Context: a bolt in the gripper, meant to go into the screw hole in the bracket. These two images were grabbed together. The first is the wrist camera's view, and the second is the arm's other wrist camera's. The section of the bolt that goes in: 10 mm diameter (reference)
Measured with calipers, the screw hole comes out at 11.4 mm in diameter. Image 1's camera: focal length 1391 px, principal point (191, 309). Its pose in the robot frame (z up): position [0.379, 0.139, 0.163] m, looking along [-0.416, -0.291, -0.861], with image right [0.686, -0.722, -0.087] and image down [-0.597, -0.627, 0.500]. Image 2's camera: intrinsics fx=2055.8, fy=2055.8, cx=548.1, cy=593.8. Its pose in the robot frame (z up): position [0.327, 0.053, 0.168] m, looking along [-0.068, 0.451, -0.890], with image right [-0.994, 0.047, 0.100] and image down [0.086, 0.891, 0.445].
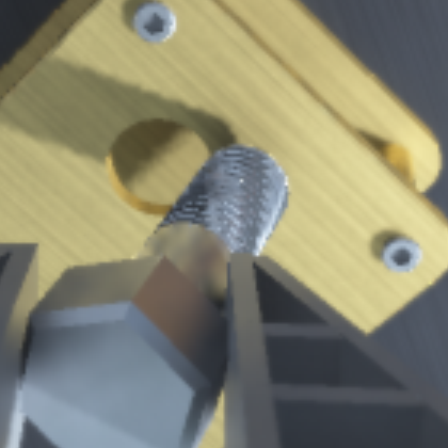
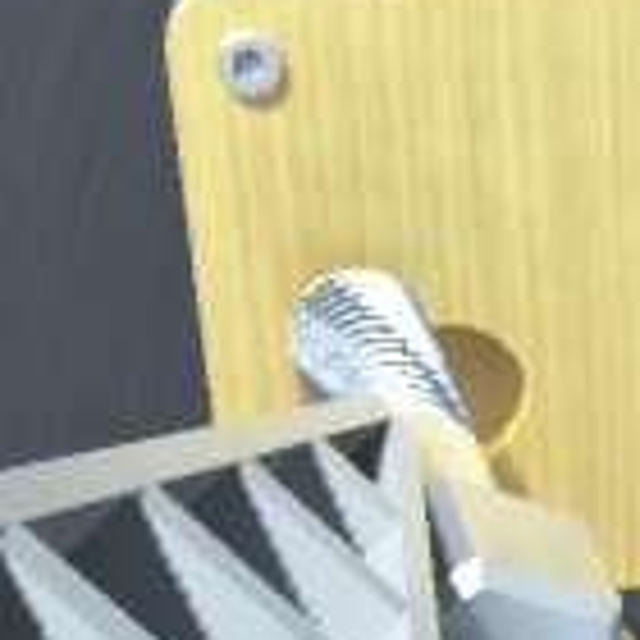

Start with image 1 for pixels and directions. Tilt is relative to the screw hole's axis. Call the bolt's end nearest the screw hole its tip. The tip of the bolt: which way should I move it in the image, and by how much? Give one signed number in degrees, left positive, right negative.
12°
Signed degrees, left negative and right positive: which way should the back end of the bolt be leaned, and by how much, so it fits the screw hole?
+12°
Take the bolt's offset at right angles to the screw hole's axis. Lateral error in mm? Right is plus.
9 mm
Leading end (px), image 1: (245, 186)
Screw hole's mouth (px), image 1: (159, 168)
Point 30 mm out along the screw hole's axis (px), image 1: (123, 306)
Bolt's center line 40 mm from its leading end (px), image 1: (117, 379)
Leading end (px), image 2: (355, 329)
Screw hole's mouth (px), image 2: (449, 398)
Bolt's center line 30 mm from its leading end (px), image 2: (439, 568)
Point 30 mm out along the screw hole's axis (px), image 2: (477, 578)
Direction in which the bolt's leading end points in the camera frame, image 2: [-0.24, -0.57, 0.79]
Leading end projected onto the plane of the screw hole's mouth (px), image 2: (354, 314)
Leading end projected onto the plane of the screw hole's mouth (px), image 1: (246, 173)
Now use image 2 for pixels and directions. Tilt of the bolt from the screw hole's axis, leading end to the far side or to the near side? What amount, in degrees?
Near side, 10 degrees
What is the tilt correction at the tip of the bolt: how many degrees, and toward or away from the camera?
10° away from the camera
